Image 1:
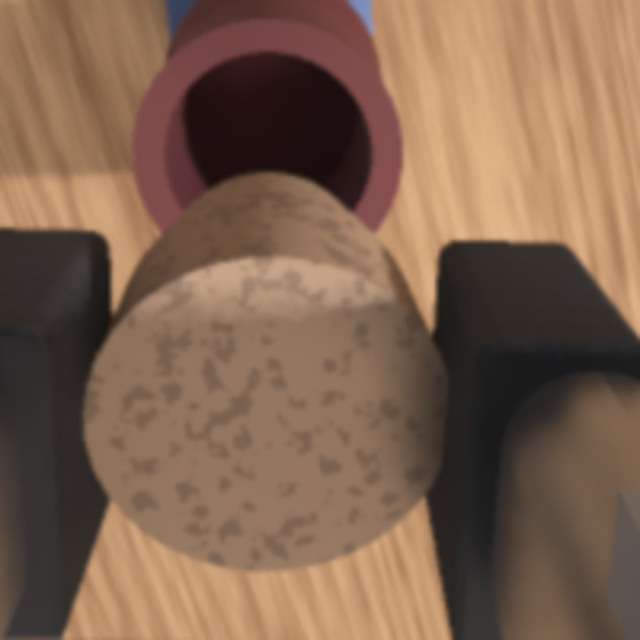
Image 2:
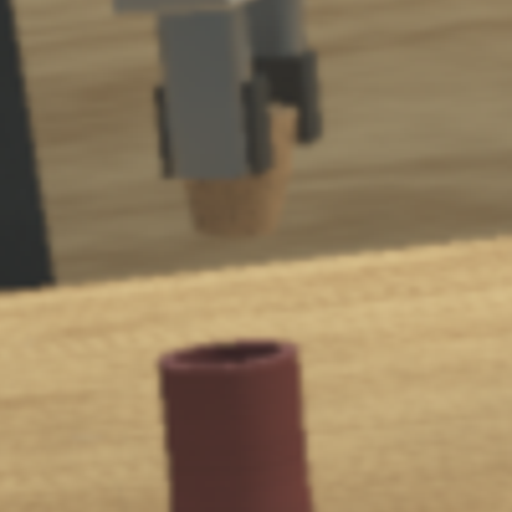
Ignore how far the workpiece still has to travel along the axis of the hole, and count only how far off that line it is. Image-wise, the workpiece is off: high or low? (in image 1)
Low

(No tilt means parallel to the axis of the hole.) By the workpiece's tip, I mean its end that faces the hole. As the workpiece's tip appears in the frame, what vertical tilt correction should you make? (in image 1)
Tip tilted down

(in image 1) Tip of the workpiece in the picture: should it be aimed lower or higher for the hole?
lower
